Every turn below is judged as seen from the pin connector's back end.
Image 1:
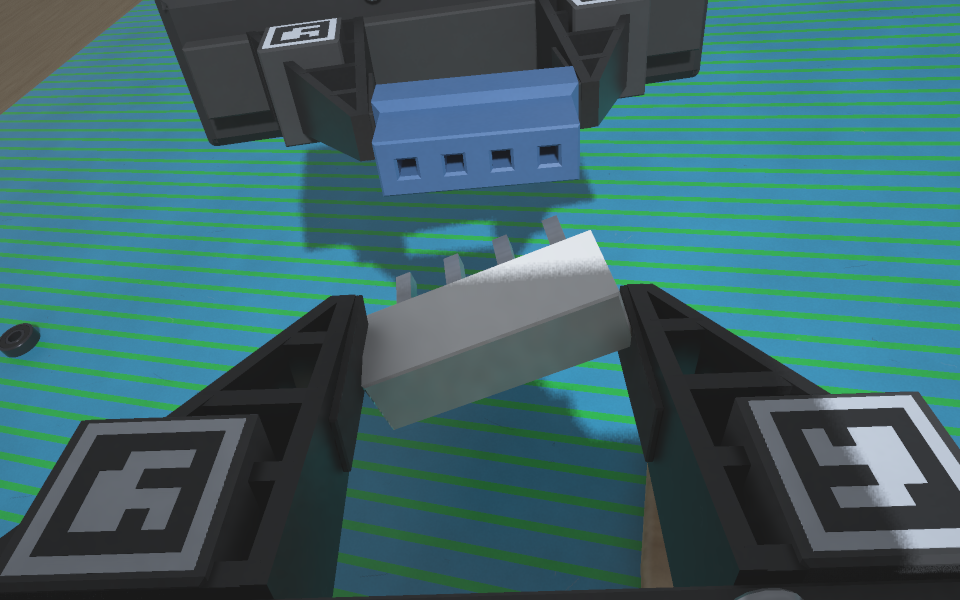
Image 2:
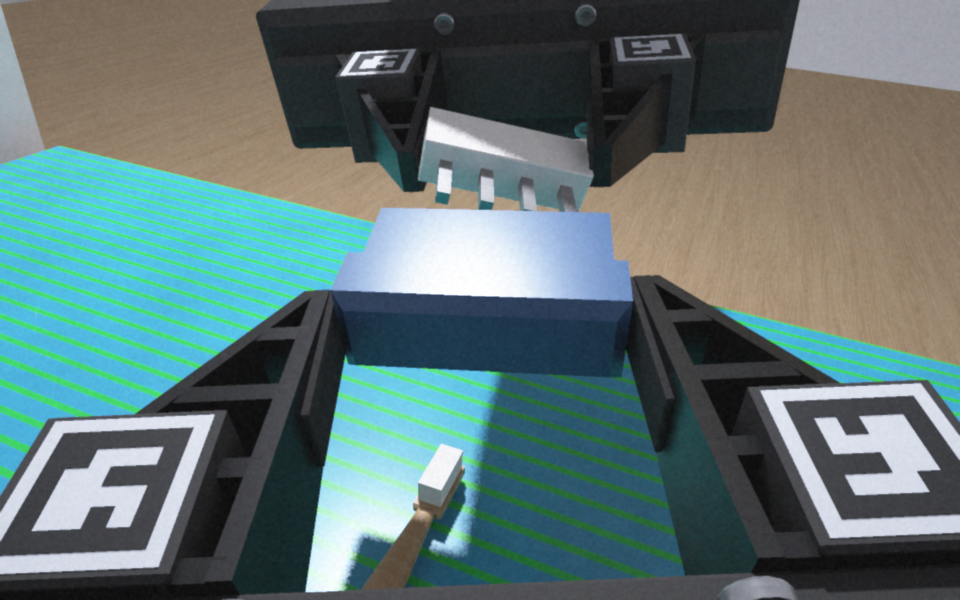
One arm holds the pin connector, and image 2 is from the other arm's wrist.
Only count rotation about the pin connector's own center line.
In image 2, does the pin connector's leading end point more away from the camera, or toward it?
Toward

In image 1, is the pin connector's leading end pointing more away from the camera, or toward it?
Away

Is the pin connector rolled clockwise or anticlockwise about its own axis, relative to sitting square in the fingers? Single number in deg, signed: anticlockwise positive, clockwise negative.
18.8
